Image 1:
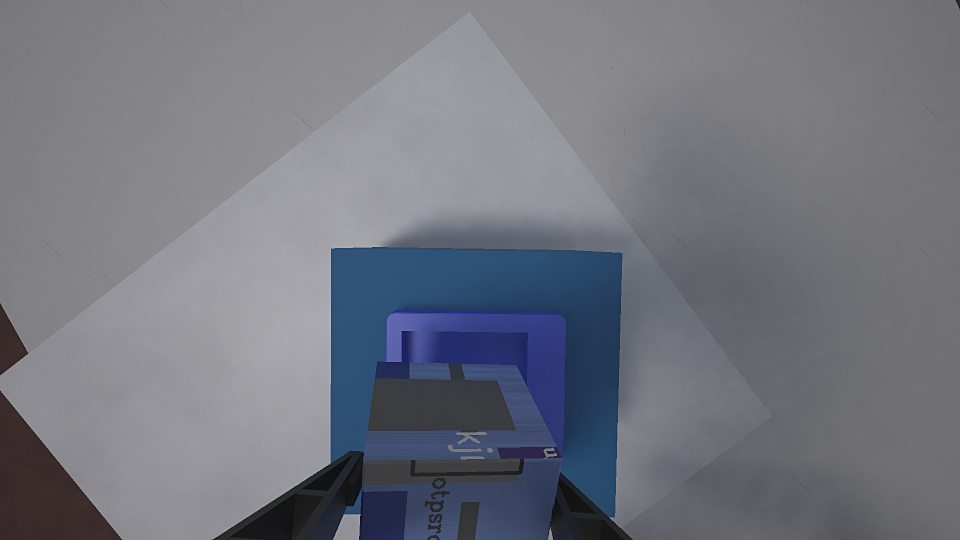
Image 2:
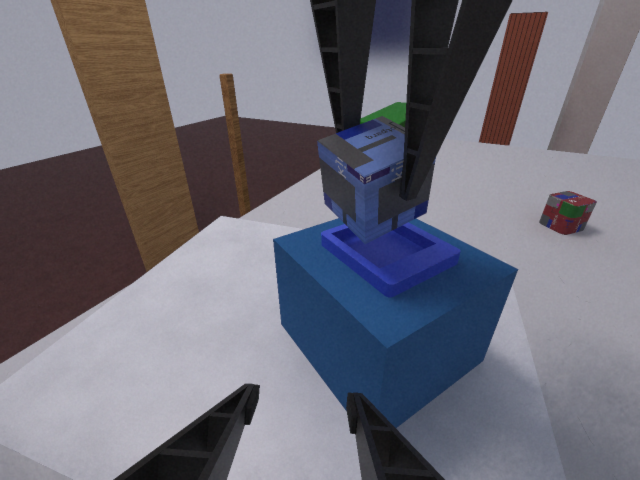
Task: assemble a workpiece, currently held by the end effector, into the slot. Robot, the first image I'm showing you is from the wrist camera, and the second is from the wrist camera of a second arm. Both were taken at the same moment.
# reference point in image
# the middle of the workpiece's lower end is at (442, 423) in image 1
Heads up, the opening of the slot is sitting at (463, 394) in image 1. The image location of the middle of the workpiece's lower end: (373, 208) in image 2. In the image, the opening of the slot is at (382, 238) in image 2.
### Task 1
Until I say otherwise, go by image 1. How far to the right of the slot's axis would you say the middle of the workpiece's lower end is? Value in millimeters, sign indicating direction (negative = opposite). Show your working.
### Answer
Leading end at (442, 423), slot at (463, 394)
Gap along the axis ≈ 21.2 mm
Pushed straight in, it lands at (445, 402)
Its miss has a component of 16.9 px to the left
Scale that way ≈ 2.4 px/mm
Offset = 16.9 / 2.4 = 7.0 mm
Answer: -7.0
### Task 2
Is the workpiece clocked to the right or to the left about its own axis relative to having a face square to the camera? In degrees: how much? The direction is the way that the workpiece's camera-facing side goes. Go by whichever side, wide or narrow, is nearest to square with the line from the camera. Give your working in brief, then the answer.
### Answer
Across its leading end, its midline runs from (375, 423) to (506, 423)
Square to the camera, that would run from (375, 435) to (506, 412)
So it's rolled about 11° to the right
Answer: right, 11°
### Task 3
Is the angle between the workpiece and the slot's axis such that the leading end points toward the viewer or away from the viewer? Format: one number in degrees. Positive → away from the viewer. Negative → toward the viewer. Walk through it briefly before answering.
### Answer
Leading end at (442, 423)
30 mm back along its center line: (450, 484)
If it were straight, that would be at (435, 465)
The difference has a component of 19.3 px away from the viewer
At about 3.27 px/mm, that's 19.3 / 3.27 = 5.9 mm
Its tail end leans asin(5.9 / 30) = 11° that way, so its leading end points toward the viewer
Answer: -11
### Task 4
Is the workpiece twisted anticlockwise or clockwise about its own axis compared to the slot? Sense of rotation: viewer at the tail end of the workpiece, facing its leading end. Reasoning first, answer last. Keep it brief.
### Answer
Across its leading end, its midline runs from (375, 423) to (506, 423)
Matched to the slot, that would run from (375, 428) to (506, 419)
So it's rolled about 4° clockwise
Answer: clockwise
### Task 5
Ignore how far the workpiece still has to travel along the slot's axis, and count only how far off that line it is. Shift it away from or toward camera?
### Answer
Toward
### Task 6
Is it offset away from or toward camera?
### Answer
Away
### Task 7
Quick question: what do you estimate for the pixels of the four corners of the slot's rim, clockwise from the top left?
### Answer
(401, 330), (527, 332), (525, 456), (400, 455)
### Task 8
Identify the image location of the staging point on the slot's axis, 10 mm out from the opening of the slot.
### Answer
(463, 402)
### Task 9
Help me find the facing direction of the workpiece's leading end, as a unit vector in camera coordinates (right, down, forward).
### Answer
[-0.15, -0.25, 0.96]
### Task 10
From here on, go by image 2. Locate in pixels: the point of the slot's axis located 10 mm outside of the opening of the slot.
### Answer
(383, 226)
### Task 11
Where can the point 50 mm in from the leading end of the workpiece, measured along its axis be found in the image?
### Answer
(374, 142)
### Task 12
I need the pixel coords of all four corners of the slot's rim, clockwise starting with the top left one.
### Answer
(331, 233), (384, 215), (436, 243), (379, 268)
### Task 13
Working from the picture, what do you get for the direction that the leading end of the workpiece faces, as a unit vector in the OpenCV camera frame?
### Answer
[0.10, 0.70, 0.70]
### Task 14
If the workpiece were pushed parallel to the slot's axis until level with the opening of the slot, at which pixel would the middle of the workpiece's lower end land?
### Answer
(371, 235)
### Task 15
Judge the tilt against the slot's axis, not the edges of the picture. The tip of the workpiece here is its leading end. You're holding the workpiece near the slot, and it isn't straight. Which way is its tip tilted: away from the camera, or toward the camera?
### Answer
away
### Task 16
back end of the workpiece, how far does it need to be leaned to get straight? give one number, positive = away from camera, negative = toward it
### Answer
+15°
